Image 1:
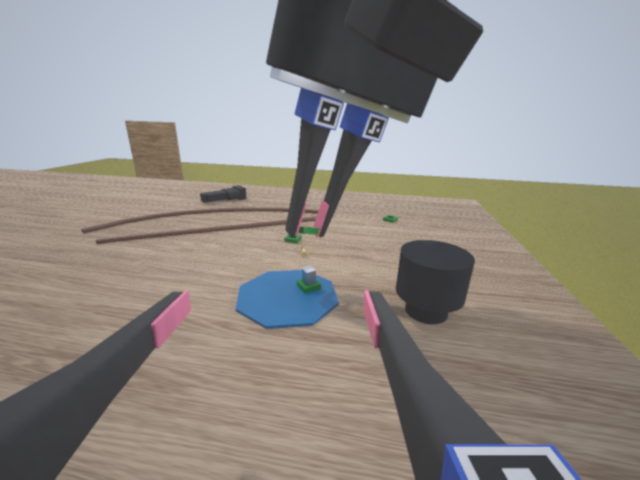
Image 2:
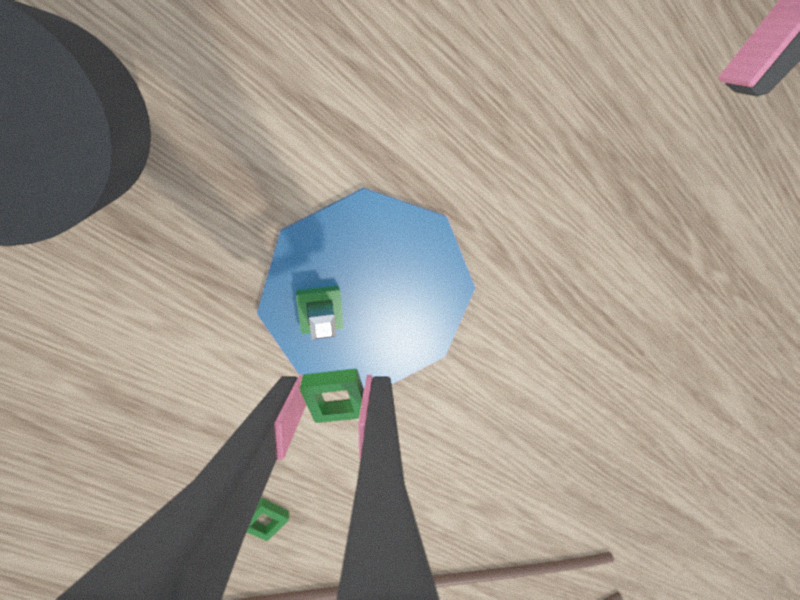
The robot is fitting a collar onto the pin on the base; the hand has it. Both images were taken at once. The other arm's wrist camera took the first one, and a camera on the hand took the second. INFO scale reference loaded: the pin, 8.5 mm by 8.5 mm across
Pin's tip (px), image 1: [308, 267]
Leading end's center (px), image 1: [305, 233]
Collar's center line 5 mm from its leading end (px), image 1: [305, 227]
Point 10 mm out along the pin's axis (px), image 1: [309, 256]
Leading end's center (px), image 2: [336, 389]
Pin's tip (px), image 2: [323, 330]
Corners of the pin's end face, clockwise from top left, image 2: [315, 324], [329, 322], [331, 335], [317, 337]
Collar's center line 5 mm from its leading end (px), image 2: [334, 403]
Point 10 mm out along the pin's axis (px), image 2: [325, 344]
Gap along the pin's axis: 28.1 mm
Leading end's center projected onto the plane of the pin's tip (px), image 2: [328, 341]
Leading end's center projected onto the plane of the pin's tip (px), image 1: [304, 265]

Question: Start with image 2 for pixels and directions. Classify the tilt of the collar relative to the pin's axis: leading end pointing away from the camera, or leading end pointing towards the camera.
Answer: Towards

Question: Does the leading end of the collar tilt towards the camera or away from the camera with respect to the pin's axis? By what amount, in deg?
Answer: Towards, 14°

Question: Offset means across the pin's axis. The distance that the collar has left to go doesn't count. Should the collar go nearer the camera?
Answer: Yes

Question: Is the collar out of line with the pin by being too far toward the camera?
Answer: No

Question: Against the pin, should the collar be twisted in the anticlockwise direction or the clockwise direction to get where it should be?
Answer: clockwise

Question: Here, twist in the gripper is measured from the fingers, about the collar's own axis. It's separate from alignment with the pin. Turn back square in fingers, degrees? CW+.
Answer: +9°

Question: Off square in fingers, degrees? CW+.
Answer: -9°

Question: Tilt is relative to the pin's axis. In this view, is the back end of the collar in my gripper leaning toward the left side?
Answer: Yes

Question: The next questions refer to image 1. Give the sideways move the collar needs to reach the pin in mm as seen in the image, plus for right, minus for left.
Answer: +3.2 mm

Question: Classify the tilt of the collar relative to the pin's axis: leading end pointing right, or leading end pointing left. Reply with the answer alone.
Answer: Left
